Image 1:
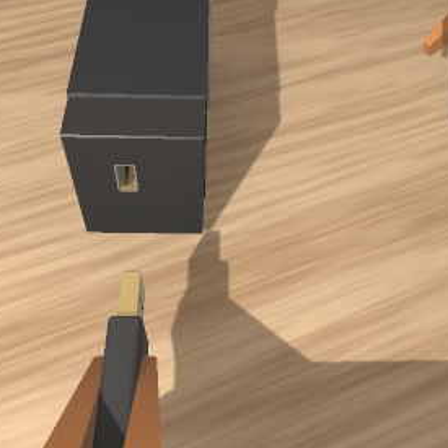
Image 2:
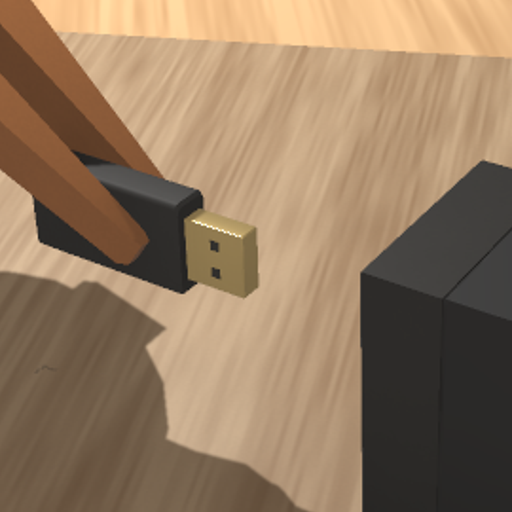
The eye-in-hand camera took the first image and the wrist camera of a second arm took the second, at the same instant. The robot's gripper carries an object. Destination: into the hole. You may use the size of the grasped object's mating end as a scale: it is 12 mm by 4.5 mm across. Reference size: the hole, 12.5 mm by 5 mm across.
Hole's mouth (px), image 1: (126, 178)
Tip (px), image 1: (134, 281)
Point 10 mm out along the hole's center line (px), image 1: (122, 208)
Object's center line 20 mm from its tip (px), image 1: (126, 364)
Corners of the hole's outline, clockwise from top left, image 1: (115, 165), (133, 165), (137, 190), (119, 190)
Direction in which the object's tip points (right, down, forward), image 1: [0.00, -0.76, 0.64]
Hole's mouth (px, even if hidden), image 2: (430, 304)
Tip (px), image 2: (251, 263)
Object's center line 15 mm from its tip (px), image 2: (178, 238)
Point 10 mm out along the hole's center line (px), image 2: (375, 286)
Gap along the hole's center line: 31.1 mm
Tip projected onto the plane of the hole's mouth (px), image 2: (414, 318)
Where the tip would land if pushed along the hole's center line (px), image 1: (144, 177)
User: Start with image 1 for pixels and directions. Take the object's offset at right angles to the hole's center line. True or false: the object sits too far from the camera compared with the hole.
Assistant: False
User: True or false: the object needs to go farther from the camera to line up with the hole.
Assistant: True
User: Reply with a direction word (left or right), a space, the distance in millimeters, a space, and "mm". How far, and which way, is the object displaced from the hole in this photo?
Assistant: right 5.0 mm
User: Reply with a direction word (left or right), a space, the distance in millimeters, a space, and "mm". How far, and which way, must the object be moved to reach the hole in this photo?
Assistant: left 5.0 mm
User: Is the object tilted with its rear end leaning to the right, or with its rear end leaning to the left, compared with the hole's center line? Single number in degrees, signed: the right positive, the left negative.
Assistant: 0
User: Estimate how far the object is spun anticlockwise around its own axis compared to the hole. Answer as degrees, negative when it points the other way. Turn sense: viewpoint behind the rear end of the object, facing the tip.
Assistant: 2
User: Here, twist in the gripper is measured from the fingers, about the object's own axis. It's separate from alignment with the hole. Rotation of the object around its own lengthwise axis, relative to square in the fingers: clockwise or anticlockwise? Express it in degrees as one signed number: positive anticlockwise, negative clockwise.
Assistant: 0
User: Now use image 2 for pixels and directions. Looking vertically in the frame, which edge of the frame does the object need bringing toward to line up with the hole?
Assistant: The top edge
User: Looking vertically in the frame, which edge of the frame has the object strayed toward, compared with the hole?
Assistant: The bottom edge
